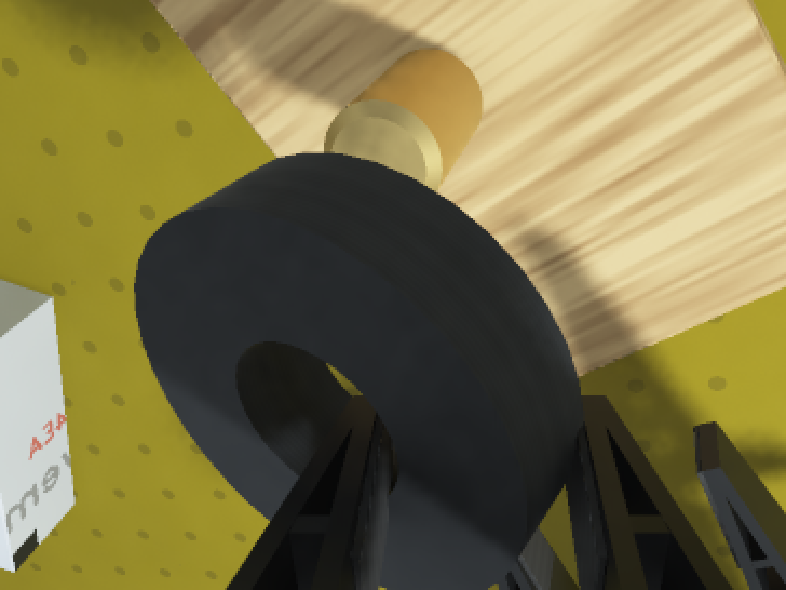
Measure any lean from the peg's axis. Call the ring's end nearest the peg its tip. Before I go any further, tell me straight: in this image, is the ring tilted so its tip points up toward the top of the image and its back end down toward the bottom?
Yes
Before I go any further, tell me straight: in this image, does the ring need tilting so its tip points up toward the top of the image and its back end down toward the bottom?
No
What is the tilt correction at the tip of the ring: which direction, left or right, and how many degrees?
Left, 17.6°
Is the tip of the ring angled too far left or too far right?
Too far right
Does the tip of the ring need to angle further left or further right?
Further left
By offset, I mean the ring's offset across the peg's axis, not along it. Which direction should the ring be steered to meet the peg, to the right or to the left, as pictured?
It should be steered to the left.
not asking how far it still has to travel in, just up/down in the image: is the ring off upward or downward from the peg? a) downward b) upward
a
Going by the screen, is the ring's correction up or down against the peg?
The correction is up on the screen.
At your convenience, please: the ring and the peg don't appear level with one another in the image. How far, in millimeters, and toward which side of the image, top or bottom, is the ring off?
Toward the bottom, 4 mm
